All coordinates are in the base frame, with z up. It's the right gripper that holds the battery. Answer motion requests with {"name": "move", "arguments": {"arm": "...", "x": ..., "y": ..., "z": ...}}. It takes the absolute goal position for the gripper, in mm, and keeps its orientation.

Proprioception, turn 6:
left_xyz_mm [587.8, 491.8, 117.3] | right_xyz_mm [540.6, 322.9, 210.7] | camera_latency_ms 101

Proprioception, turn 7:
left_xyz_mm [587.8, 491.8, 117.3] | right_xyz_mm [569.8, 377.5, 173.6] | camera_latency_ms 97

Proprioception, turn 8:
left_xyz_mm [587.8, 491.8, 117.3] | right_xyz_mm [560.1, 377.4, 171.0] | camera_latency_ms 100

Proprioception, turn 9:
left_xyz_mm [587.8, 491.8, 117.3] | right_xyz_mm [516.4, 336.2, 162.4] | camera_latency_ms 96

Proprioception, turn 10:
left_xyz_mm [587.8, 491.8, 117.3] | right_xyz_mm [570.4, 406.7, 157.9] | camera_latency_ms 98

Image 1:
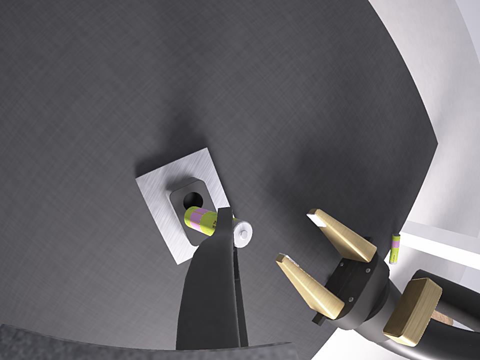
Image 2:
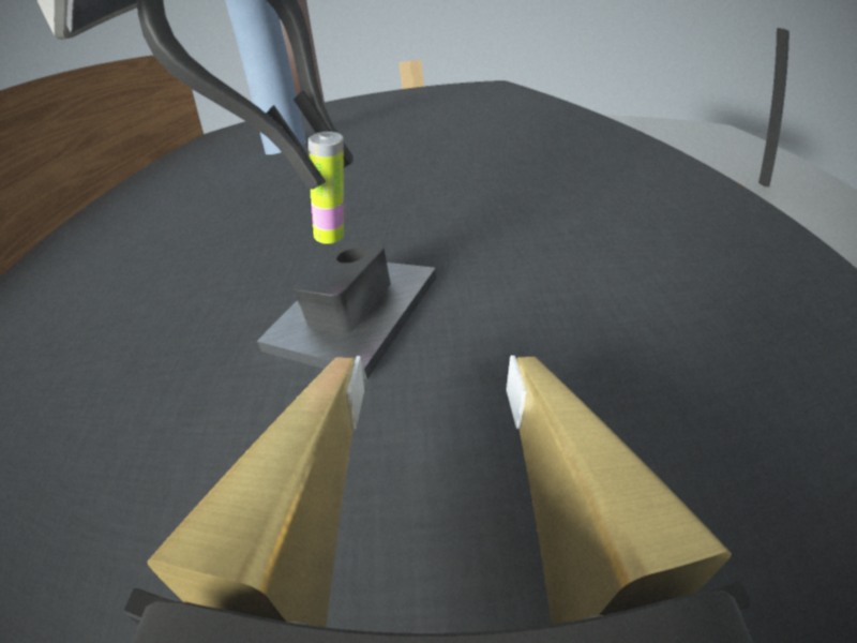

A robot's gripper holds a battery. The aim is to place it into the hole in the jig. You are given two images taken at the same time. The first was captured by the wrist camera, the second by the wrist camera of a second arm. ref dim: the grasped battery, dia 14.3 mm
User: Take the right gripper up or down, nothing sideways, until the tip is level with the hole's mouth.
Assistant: {"name": "move", "arguments": {"arm": "right", "x": 570.4, "y": 406.7, "z": 144.0}}
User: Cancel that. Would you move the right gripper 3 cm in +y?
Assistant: {"name": "move", "arguments": {"arm": "right", "x": 570.4, "y": 436.7, "z": 157.9}}
